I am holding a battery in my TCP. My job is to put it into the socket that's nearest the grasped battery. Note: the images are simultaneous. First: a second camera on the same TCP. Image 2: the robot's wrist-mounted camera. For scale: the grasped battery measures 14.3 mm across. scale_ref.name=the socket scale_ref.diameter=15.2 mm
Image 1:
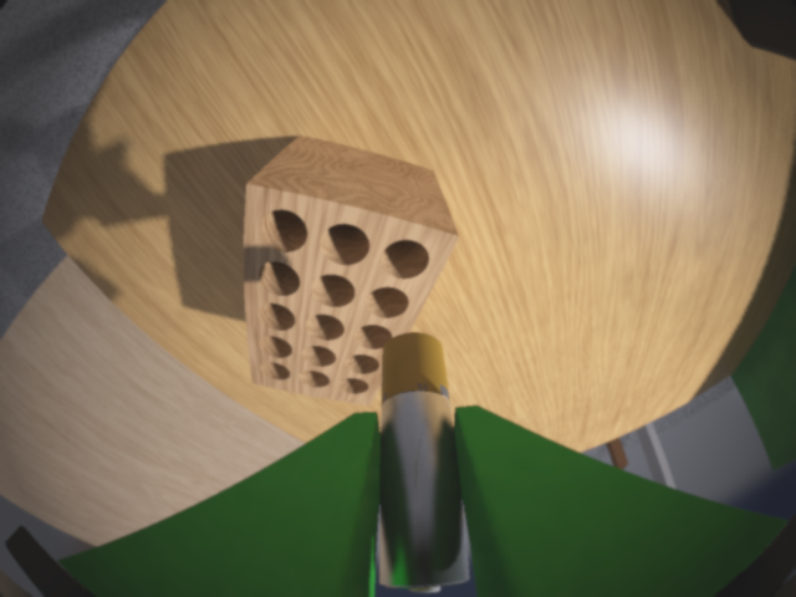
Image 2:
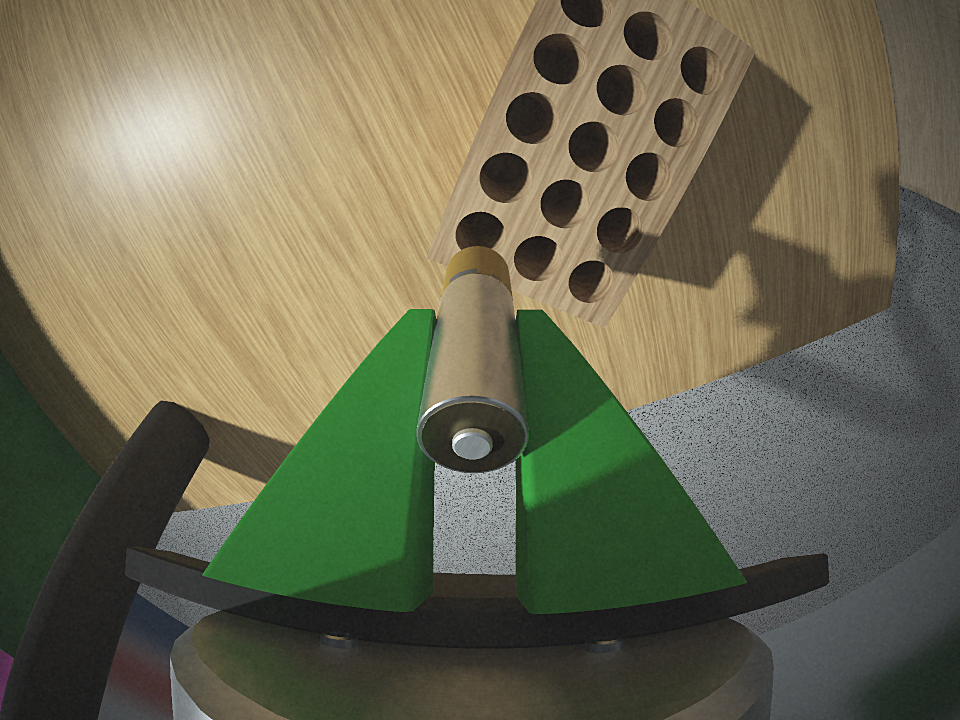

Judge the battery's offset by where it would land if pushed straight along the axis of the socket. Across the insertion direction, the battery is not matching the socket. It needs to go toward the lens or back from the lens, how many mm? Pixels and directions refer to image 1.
Toward the lens, 1.6 mm.

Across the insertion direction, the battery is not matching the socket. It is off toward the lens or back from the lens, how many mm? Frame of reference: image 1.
Back from the lens, 1.6 mm.

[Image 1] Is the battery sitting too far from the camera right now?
Yes
